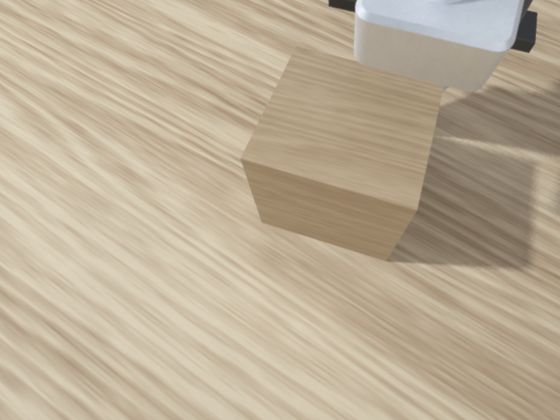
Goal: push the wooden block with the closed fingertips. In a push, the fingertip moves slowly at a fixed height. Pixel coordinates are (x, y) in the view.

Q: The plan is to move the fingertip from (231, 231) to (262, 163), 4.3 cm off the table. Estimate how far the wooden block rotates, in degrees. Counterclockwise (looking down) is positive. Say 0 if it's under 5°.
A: -17

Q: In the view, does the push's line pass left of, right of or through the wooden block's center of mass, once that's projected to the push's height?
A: Left of it

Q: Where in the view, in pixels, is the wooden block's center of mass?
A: (343, 160)
